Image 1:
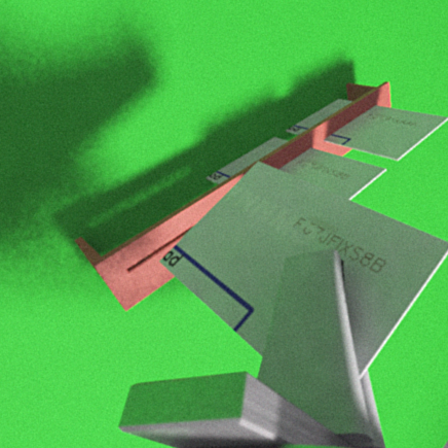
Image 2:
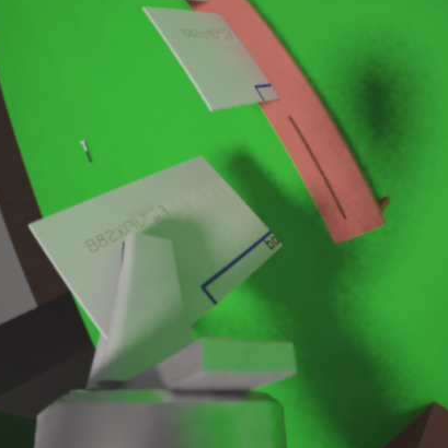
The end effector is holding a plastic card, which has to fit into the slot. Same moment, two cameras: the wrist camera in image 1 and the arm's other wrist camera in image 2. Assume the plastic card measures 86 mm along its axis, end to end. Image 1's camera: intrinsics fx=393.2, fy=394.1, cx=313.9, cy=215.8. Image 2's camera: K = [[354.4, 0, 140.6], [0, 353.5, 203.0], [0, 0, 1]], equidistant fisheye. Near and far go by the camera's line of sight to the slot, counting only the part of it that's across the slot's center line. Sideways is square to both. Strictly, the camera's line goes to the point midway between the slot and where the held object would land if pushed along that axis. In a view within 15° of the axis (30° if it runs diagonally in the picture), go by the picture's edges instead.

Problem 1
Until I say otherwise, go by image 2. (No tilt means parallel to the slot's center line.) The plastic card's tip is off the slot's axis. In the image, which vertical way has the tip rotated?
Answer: Up

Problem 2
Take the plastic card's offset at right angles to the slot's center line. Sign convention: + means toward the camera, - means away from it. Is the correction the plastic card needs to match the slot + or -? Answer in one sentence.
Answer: The correction is +.

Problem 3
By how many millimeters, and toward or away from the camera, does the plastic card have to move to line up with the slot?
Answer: 24.5 mm toward the camera.

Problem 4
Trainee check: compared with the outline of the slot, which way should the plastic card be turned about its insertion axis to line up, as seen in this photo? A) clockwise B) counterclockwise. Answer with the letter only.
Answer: A

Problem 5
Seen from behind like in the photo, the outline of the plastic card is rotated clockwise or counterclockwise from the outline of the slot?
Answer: counterclockwise

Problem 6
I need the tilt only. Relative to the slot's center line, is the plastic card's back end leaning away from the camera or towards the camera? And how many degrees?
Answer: towards, 1°

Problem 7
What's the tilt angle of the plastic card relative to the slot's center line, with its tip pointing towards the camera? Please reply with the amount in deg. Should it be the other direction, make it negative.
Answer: -1
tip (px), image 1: [211, 208]
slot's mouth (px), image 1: [181, 235]
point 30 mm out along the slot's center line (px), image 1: [218, 259]
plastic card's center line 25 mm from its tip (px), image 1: [250, 233]
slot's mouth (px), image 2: [318, 167]
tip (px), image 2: [240, 199]
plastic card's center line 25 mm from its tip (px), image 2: [206, 220]
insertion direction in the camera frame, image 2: [0.75, -0.31, 0.58]
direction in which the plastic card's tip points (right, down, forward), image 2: [0.73, -0.33, 0.60]
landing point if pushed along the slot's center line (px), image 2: [276, 180]
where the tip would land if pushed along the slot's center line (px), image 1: [169, 186]

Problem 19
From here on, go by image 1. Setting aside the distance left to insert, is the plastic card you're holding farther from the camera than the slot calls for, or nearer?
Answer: Nearer

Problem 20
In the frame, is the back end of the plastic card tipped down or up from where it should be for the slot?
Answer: down

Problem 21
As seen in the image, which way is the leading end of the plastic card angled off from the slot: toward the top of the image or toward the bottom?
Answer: top
